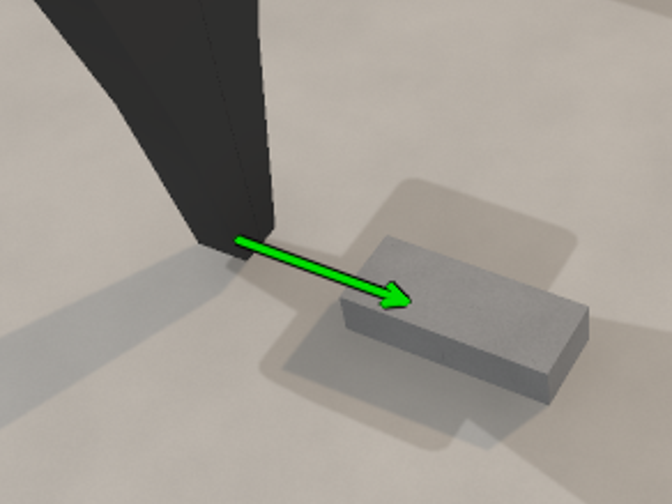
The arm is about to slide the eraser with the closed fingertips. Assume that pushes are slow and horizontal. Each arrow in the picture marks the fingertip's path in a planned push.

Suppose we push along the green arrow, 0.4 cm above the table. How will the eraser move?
It slides along with almost no turn.
